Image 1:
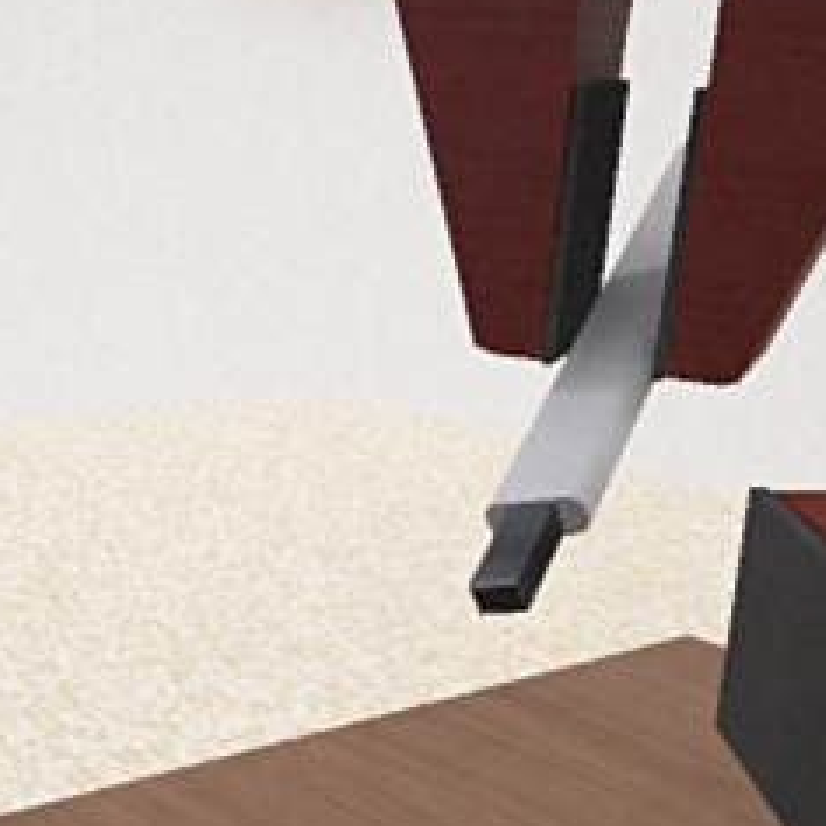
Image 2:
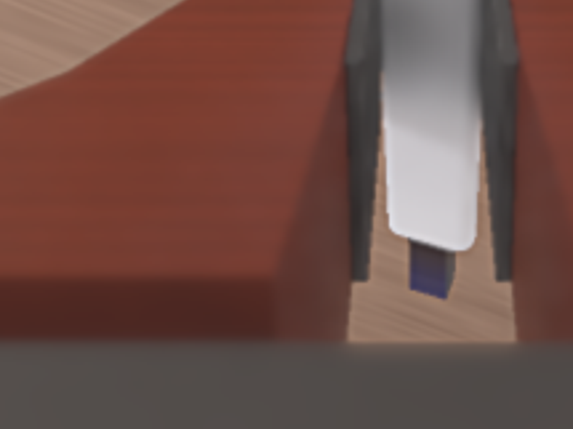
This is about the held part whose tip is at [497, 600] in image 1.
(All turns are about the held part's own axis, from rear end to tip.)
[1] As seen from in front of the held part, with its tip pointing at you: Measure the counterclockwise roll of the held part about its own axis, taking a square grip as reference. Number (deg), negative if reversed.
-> 19
